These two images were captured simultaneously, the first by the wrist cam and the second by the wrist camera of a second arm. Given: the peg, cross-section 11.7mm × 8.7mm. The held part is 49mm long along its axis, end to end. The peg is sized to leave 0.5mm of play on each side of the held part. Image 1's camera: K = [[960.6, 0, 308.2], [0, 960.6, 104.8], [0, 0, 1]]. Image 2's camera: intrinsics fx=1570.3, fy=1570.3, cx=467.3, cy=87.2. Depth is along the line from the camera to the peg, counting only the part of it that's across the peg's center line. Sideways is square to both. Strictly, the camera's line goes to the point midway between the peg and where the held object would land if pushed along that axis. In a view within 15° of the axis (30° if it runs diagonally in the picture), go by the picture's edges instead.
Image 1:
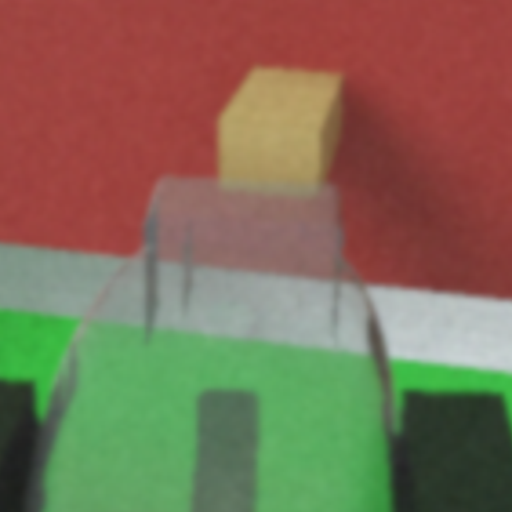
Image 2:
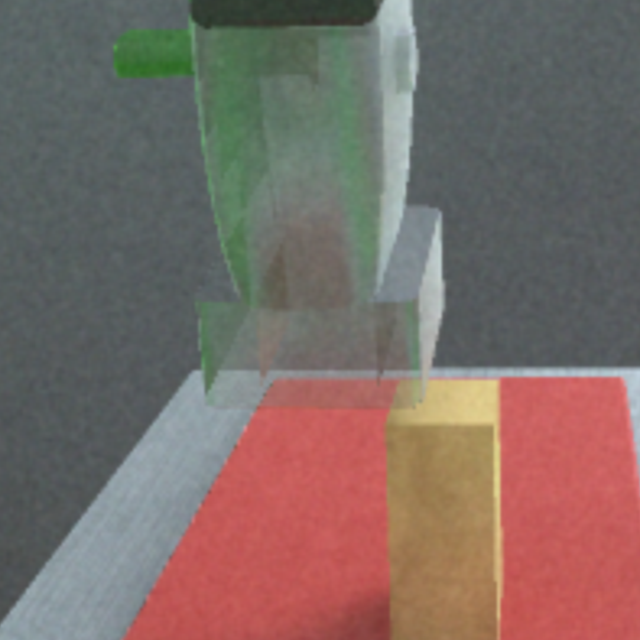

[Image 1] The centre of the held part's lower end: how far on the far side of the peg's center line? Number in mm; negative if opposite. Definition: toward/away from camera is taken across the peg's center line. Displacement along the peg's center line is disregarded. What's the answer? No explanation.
9.5
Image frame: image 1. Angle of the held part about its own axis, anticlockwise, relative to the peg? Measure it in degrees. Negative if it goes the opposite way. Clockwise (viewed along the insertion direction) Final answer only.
-1
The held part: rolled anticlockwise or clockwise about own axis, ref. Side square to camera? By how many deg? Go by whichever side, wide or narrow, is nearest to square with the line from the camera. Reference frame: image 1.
Anticlockwise, 5°
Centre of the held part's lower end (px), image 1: (247, 247)
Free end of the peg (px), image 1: (268, 159)
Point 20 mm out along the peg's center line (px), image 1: (225, 245)
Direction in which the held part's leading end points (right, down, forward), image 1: [0.01, -0.37, 0.93]
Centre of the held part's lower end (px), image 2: (331, 352)
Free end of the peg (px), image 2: (444, 401)
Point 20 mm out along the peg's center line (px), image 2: (438, 167)
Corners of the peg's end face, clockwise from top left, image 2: (399, 380), (498, 379), (493, 424), (385, 424)
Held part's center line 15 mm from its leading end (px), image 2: (321, 187)
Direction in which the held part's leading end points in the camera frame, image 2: [0.03, 0.96, 0.28]
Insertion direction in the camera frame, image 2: [0.02, 0.99, 0.12]
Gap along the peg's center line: 3.8 mm
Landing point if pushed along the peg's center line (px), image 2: (333, 395)
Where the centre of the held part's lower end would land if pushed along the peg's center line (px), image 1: (254, 232)
